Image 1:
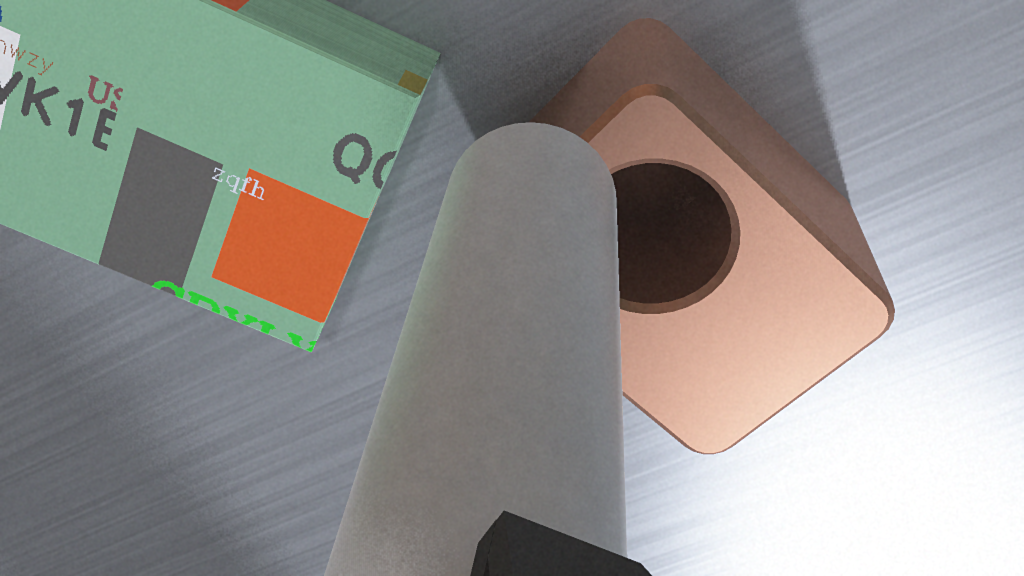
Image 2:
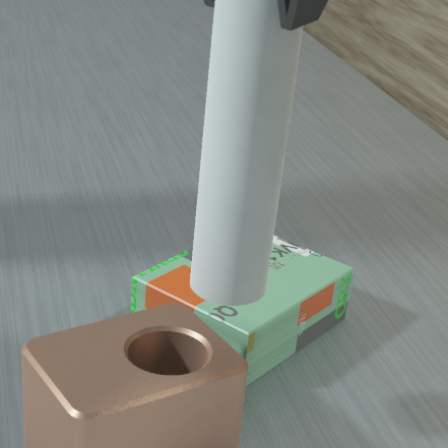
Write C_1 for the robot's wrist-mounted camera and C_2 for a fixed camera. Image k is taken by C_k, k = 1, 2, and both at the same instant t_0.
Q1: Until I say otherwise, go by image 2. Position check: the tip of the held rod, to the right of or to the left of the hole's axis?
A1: right
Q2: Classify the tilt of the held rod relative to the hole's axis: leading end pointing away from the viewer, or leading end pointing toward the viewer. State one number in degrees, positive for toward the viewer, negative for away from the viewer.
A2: -1
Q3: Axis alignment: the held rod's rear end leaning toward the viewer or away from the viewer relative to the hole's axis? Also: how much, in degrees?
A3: toward, 1 degree
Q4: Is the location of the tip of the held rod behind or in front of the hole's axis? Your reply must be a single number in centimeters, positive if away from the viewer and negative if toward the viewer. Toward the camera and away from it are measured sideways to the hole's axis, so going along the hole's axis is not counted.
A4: 1.4
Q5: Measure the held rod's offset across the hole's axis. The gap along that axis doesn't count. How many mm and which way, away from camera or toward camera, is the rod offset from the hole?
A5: 14 mm away from the camera.
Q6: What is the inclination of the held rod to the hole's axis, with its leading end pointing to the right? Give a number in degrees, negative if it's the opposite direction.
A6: -1
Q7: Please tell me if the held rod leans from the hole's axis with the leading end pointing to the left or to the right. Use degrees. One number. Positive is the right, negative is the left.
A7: -1
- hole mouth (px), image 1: (651, 239)
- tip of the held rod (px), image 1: (531, 203)
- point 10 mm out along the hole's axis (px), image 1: (653, 269)
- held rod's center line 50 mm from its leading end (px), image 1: (503, 407)
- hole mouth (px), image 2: (168, 349)
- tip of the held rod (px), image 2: (227, 285)
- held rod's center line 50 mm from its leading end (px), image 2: (245, 133)
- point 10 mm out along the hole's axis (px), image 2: (169, 321)
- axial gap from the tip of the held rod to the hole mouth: 1.6 cm
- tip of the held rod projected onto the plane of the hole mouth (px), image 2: (223, 328)
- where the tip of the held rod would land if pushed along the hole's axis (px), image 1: (538, 159)
